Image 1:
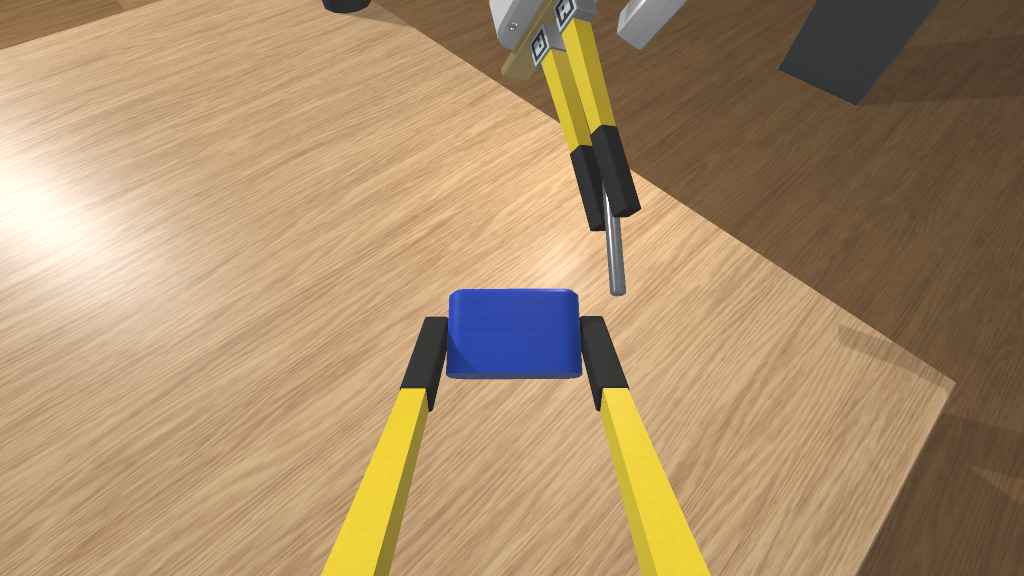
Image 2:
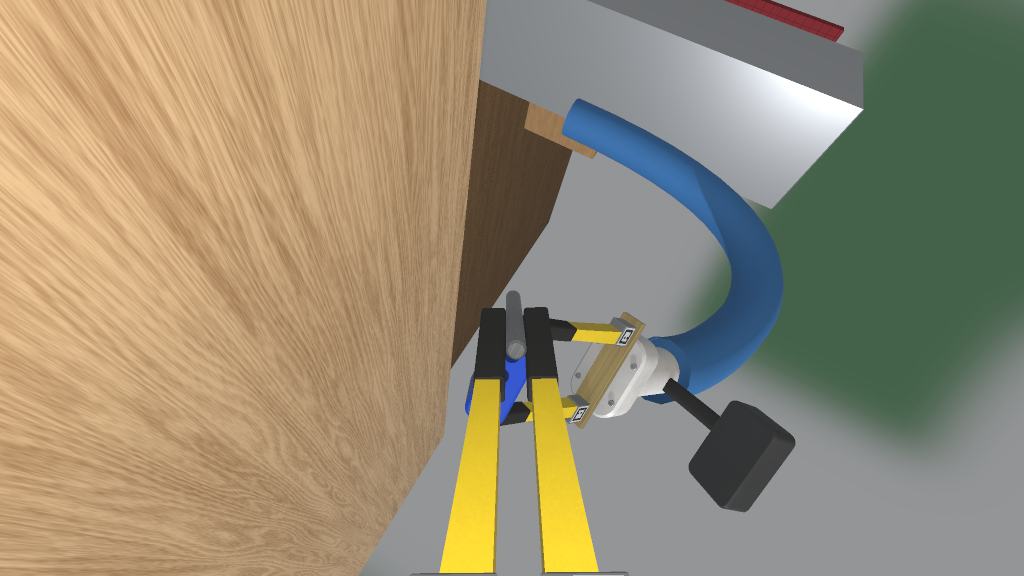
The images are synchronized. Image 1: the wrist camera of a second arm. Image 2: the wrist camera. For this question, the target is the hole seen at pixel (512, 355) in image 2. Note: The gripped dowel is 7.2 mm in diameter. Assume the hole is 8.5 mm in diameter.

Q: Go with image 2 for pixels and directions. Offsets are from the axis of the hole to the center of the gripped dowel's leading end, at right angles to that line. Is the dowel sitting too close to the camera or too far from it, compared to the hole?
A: Too close
